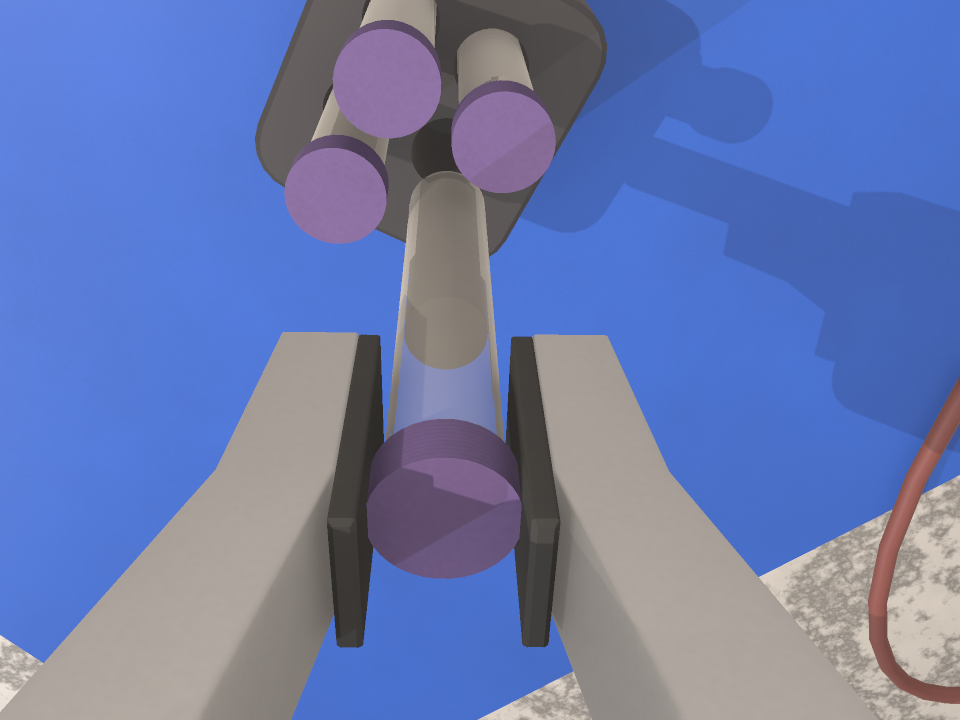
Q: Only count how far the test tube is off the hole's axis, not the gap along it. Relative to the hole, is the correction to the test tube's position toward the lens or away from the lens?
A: Away from the lens
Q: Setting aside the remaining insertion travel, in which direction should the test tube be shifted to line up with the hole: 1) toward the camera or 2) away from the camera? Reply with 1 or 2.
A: 2
